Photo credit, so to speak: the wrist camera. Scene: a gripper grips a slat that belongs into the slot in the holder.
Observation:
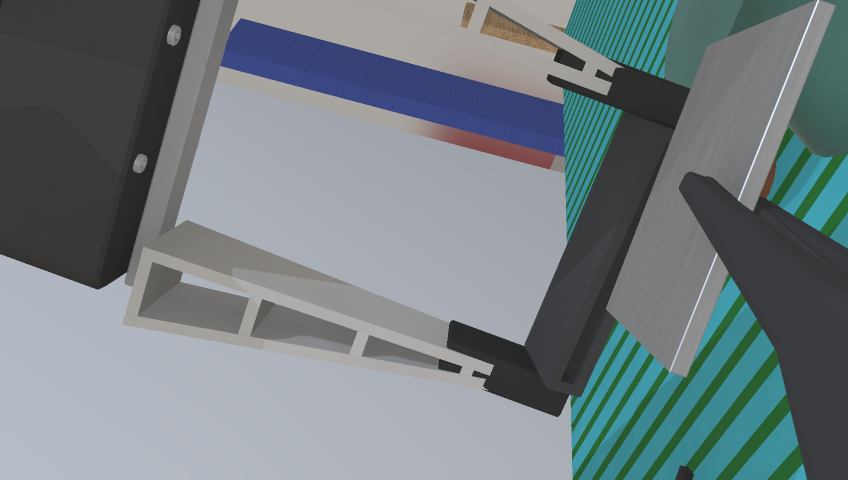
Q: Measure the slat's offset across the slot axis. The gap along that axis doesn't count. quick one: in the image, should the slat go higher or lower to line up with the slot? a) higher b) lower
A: b

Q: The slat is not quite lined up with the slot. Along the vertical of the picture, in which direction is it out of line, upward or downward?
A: Upward

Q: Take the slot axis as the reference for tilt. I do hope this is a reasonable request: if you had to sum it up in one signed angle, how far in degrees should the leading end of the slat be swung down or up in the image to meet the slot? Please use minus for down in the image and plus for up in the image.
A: +12°

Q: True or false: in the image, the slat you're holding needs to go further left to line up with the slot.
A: True

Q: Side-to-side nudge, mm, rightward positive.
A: -6.7 mm

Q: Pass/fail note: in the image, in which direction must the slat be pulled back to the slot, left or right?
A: Left

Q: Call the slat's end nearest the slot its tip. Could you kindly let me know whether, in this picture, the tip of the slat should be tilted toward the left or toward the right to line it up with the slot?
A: The tip should be tilted toward the left.

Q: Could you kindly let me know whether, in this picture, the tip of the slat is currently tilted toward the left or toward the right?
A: The tip is tilted toward the right.

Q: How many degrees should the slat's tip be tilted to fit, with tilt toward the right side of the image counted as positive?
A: -8°
